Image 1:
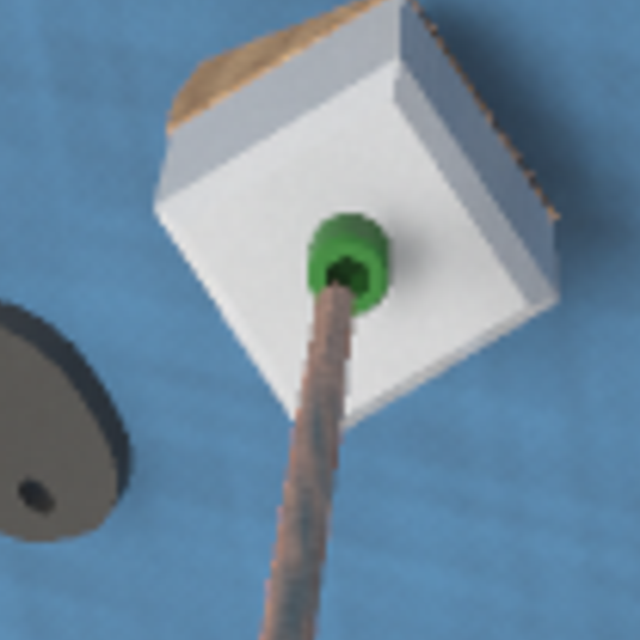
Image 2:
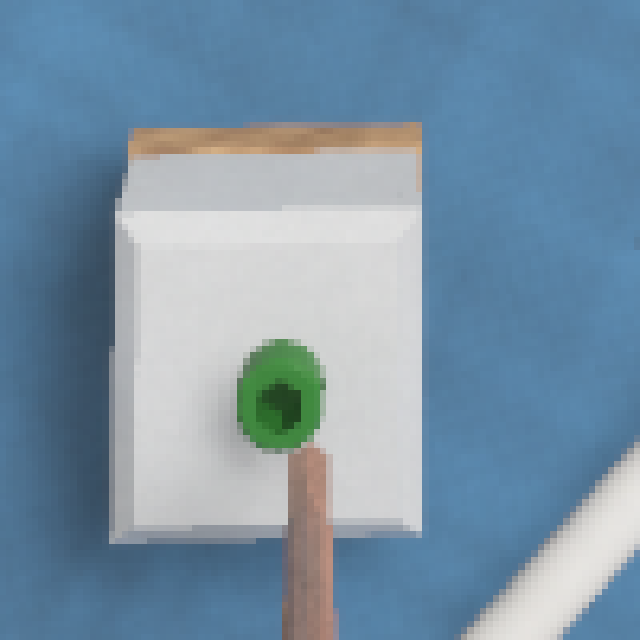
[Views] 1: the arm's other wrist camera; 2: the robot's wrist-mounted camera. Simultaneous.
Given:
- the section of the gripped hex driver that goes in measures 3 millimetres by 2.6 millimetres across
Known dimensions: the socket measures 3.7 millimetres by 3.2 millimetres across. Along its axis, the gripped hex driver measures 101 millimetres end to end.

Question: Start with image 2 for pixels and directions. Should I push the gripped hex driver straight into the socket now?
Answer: Not yet. Shift the gripped hex driver 0.0022 m left and 0.0006 m towards the camera. Then push it straight in.
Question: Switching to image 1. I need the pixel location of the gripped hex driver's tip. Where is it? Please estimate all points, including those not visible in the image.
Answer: (336,302)
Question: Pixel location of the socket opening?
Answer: (348,278)
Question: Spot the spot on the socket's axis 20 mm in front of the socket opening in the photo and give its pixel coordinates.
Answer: (336,440)
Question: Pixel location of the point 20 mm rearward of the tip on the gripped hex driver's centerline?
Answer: (311,475)
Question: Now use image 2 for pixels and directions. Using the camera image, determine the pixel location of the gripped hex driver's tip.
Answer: (308,465)
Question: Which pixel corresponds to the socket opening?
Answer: (279,408)
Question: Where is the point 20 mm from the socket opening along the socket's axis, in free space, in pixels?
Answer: (269,547)
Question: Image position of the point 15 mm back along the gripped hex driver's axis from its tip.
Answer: (308,570)
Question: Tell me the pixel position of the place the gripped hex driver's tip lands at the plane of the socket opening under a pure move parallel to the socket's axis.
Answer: (310,418)
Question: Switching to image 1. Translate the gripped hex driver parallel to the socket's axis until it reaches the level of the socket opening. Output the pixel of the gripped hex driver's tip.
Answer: (340,249)
